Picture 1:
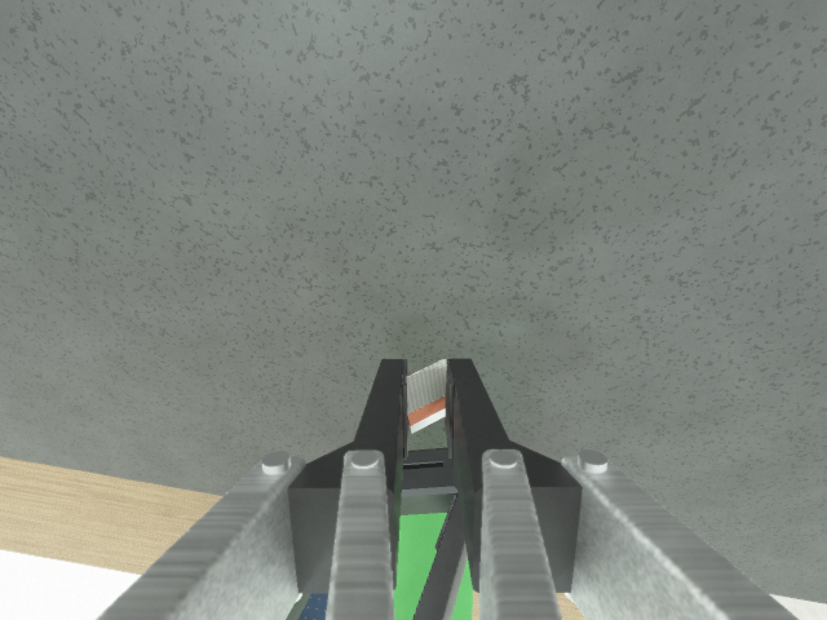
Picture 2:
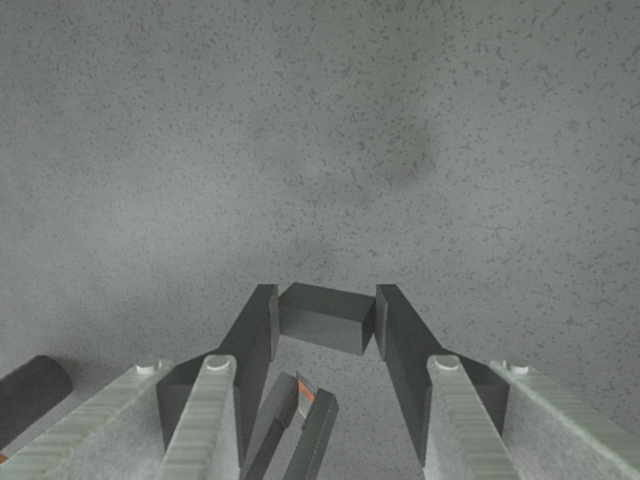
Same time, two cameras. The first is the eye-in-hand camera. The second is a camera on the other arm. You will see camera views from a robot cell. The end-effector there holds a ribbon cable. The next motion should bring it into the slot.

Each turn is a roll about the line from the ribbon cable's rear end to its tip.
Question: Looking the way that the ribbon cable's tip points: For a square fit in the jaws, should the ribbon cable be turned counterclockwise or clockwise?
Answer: clockwise
